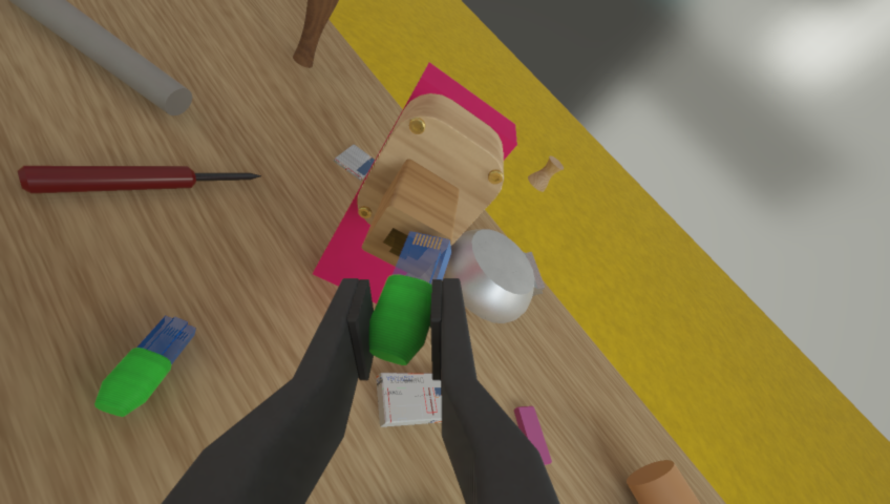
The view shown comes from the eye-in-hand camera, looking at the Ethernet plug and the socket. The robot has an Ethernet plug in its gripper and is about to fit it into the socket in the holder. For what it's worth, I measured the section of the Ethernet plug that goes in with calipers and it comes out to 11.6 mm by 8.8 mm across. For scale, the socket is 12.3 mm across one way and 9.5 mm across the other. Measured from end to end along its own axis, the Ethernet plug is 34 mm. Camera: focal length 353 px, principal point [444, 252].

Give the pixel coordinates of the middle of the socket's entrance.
[405, 244]

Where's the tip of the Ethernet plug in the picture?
[431, 241]

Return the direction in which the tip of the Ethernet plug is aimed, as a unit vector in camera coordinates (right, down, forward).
[0.28, -0.82, 0.49]

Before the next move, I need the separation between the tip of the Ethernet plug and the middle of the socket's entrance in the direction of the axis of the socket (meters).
0.004 m

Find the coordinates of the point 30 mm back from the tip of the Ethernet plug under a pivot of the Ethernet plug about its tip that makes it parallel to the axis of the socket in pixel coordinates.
[412, 330]

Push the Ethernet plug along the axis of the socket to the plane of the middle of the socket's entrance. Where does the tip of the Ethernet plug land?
[433, 232]

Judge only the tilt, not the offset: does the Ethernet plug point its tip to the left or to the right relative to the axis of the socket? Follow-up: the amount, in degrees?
Right, 6°

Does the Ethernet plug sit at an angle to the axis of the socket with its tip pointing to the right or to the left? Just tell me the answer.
Right

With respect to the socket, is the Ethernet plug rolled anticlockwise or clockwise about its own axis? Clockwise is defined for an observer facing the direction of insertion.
Anticlockwise

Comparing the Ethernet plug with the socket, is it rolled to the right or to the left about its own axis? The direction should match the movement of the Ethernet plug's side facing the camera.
Left

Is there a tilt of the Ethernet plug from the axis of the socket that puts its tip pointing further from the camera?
No

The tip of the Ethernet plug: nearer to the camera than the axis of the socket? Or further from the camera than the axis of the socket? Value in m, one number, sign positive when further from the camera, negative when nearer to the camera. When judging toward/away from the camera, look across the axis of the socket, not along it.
-0.007

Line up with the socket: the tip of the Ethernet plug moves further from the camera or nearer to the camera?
Further

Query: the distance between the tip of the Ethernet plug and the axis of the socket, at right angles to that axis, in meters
0.010 m
